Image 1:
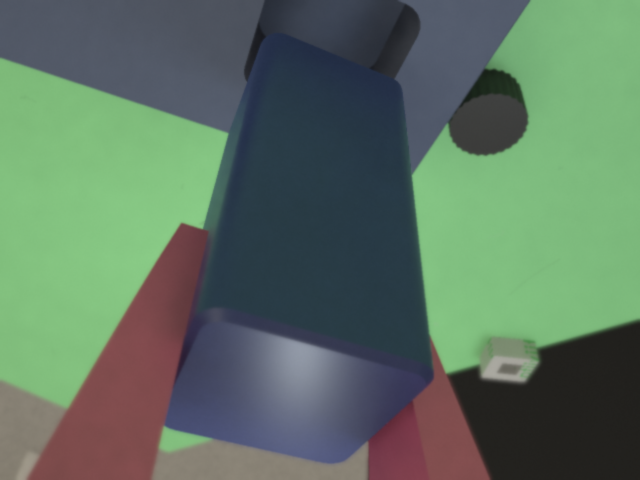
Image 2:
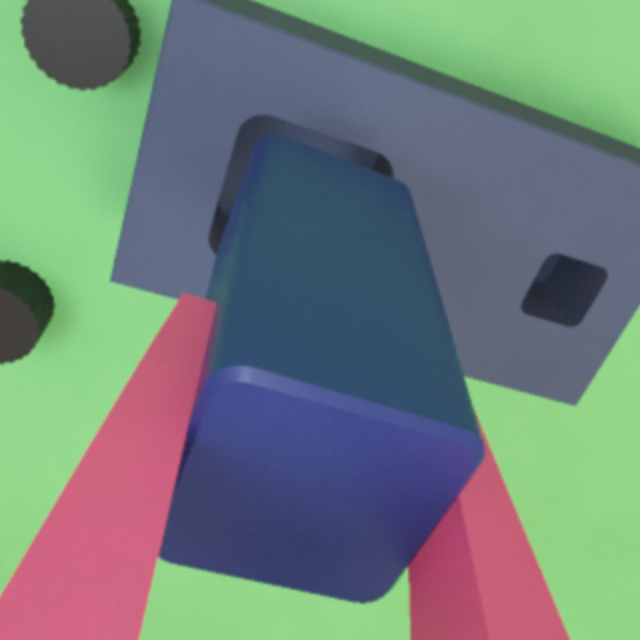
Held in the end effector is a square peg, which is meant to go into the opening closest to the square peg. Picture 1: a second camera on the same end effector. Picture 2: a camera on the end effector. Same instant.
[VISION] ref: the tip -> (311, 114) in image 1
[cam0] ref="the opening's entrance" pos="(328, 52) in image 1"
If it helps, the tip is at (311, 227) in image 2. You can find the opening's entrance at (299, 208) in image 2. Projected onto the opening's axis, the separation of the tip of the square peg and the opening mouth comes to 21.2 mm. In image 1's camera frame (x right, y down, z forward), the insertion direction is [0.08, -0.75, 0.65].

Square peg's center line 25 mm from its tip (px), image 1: (305, 182)
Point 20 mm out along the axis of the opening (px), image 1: (322, 98)
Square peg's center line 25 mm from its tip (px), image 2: (311, 289)
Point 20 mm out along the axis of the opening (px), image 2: (301, 242)
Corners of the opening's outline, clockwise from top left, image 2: (244, 106), (402, 160), (346, 296), (202, 254)
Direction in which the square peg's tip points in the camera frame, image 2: [-0.04, -0.55, 0.83]
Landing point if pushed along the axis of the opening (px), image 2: (308, 193)
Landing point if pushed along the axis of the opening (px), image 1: (319, 65)
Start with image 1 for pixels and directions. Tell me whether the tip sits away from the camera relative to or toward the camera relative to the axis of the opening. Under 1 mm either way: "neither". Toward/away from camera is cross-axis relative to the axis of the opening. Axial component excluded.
Away
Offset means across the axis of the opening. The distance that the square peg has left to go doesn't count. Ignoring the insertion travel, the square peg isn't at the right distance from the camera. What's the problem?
It's too far from the camera.
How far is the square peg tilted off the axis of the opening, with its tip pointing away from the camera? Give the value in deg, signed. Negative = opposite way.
3.9
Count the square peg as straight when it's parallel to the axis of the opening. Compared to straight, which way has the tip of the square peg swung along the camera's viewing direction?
Away from the camera
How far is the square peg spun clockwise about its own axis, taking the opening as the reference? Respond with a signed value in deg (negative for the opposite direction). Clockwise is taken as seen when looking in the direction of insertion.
2.3
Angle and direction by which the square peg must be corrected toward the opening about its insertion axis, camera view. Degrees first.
2.3° counterclockwise
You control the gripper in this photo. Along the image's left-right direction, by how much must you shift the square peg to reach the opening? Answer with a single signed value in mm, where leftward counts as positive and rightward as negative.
-1.8 mm
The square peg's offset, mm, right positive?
-1.8 mm
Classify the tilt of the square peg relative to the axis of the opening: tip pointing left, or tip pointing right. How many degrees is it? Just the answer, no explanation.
1.6 degrees left
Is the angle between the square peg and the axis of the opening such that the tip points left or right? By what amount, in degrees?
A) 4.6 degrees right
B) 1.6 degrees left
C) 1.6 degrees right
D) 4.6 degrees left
B
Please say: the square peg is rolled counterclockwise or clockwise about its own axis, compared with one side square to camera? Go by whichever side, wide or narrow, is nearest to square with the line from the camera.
Clockwise
